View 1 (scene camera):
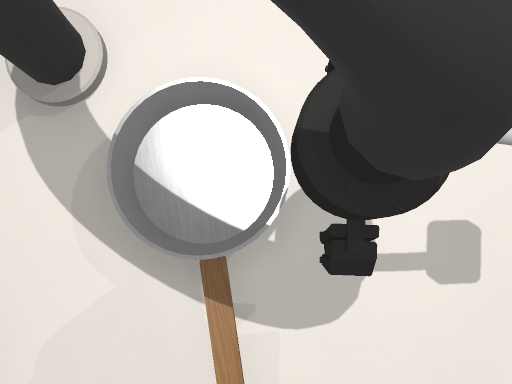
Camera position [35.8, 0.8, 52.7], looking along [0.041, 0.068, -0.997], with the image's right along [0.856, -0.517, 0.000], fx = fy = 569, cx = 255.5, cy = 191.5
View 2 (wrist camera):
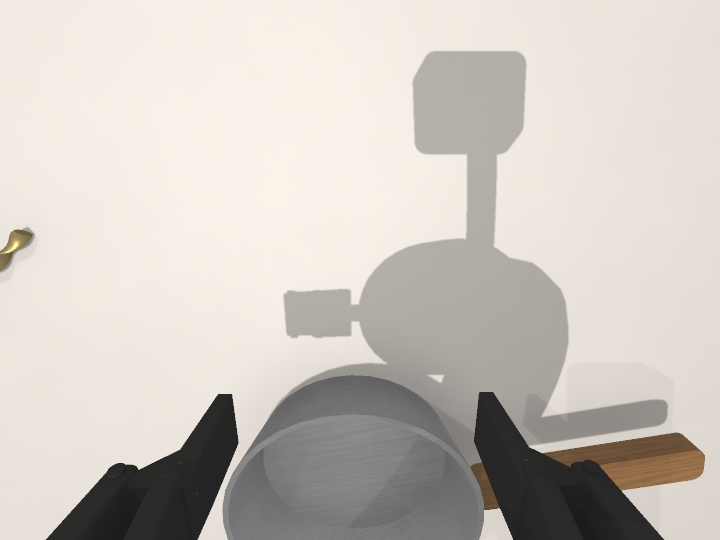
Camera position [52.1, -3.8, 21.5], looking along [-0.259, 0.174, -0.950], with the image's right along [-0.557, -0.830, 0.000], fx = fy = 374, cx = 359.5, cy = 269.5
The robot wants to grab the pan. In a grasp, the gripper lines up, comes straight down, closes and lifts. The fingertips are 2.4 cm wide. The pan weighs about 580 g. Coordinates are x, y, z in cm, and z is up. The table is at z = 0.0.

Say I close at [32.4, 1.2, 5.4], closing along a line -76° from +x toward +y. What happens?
The fingers miss it, and close on air.
